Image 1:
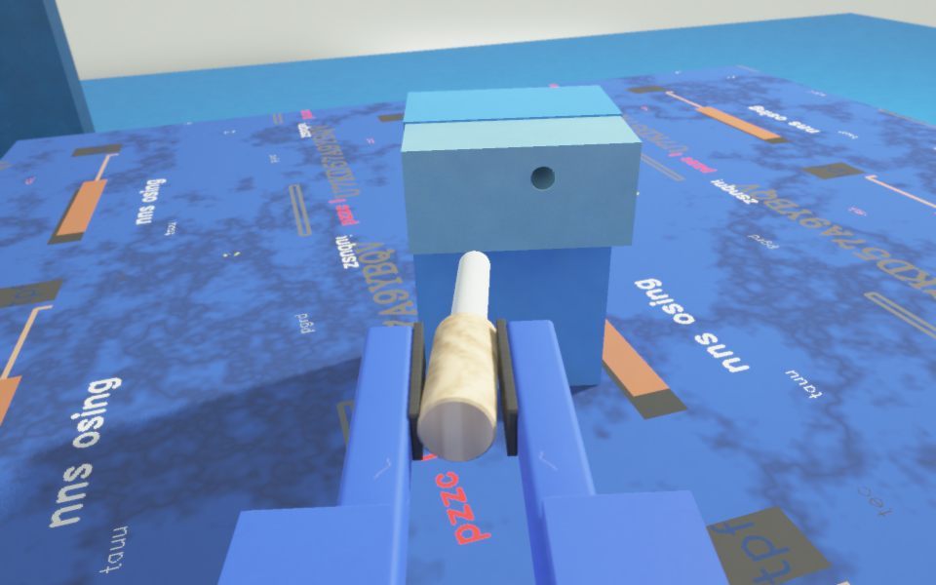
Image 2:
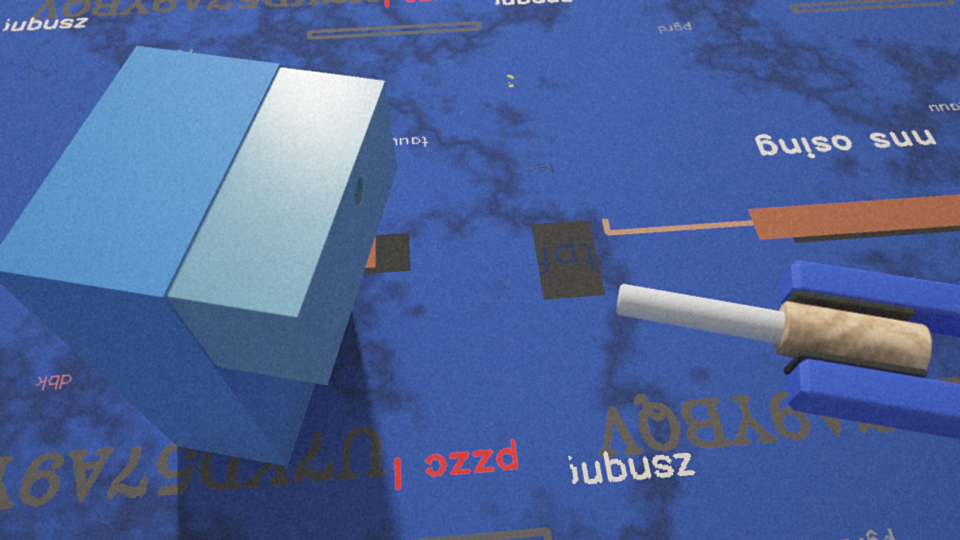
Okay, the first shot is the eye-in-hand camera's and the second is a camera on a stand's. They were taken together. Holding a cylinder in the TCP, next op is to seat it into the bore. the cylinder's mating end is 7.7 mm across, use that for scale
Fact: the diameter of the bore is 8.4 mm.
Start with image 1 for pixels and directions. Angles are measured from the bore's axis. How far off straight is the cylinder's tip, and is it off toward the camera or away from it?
5°, away from the camera

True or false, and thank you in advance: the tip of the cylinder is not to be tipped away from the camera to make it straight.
True

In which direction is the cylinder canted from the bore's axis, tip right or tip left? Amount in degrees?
4 deg right

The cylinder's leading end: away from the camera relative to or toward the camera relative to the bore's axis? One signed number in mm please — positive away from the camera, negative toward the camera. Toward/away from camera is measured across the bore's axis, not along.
-12

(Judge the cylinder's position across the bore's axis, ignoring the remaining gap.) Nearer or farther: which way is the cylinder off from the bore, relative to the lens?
Nearer

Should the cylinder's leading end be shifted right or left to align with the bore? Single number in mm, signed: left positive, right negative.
-25

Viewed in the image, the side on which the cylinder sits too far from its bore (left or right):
Left
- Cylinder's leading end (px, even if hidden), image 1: (474, 264)
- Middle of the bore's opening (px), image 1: (543, 178)
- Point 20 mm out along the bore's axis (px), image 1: (551, 200)
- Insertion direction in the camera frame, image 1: [-0.03, -0.50, 0.87]
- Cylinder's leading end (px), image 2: (617, 298)
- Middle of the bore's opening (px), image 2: (359, 191)
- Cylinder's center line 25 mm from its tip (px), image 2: (722, 317)
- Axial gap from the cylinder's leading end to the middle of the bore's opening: 74 mm
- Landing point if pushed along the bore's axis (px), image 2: (328, 255)
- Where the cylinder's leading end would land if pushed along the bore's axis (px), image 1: (465, 164)
